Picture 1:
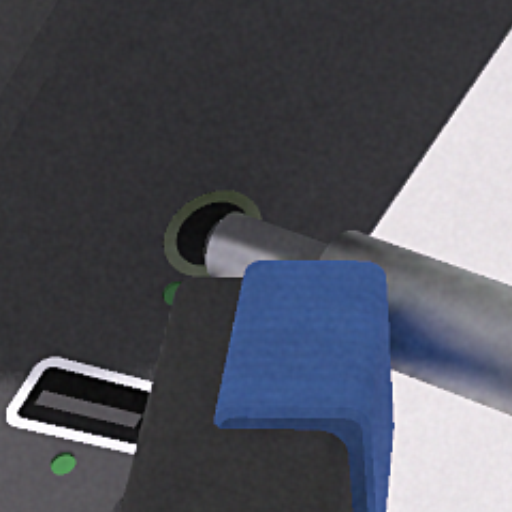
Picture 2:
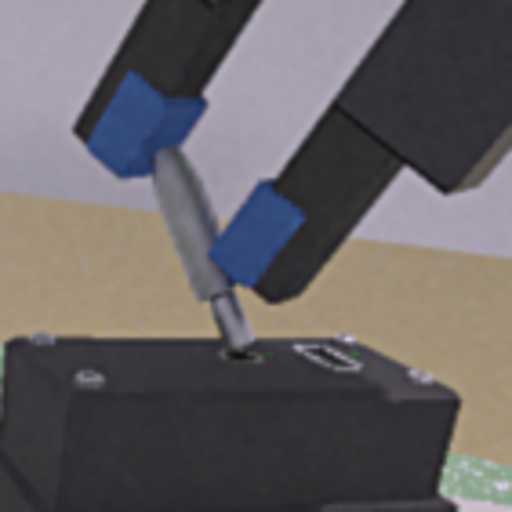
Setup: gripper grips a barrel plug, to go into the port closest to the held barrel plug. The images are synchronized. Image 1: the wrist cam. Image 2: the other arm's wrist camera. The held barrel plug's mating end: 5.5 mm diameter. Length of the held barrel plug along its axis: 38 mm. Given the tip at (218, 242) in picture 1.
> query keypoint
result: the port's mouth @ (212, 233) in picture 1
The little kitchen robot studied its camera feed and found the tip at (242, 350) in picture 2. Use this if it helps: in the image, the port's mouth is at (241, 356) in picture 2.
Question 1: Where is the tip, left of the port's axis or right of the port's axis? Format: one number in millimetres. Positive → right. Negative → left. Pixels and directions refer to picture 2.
0
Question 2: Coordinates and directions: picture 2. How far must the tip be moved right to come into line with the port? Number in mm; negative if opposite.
0
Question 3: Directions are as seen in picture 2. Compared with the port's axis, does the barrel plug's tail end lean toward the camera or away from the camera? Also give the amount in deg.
away, 13 deg
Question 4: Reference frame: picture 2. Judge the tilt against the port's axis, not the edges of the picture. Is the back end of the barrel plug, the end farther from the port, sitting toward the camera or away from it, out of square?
Away from it
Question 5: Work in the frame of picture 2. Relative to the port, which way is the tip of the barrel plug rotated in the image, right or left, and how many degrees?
Right, 31 degrees
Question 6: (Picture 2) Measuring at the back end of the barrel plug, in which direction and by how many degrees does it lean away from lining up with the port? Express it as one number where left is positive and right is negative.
+31°
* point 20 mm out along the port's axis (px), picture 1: (311, 388)
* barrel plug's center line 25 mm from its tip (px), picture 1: (497, 345)
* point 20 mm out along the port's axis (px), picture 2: (261, 245)
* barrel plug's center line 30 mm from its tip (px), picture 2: (181, 195)
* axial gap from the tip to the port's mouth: 1 mm
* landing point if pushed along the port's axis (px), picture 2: (241, 356)
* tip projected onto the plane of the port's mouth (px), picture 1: (213, 233)
